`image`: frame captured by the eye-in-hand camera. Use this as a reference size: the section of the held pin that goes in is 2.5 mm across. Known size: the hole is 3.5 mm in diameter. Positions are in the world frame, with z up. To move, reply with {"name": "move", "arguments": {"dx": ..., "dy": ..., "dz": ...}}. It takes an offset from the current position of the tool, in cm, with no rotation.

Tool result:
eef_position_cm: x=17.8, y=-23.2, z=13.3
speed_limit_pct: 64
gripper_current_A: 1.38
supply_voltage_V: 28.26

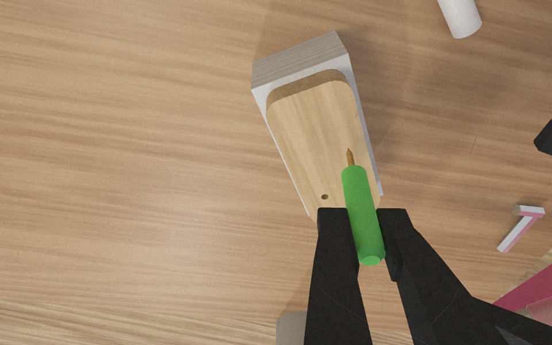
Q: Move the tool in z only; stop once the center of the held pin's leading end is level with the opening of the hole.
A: {"name": "move", "arguments": {"dx": 0.0, "dy": 0.0, "dz": -0.8}}

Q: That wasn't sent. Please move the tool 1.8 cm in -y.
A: {"name": "move", "arguments": {"dx": 0.0, "dy": -1.8, "dz": 0.0}}
